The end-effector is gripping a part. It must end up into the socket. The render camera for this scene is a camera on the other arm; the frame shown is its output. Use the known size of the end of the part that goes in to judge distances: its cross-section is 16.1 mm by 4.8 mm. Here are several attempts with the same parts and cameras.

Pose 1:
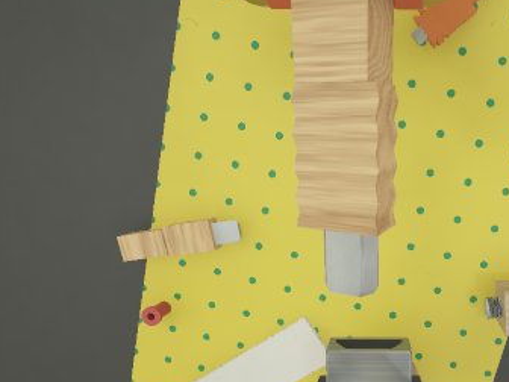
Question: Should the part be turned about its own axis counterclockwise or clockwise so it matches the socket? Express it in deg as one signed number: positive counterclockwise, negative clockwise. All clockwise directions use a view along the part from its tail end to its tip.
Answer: 22

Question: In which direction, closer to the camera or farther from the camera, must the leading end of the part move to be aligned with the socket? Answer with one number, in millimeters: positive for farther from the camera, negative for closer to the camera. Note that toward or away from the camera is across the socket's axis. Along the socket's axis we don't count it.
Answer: -10.2
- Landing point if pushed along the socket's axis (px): (348, 329)

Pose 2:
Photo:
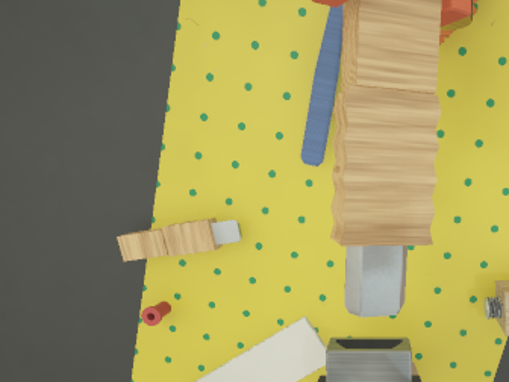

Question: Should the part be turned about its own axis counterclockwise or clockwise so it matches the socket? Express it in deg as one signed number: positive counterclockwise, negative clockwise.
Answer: -18

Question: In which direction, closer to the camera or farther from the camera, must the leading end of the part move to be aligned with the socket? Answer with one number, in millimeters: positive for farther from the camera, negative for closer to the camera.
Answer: -0.9
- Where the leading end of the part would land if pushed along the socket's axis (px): (377, 342)
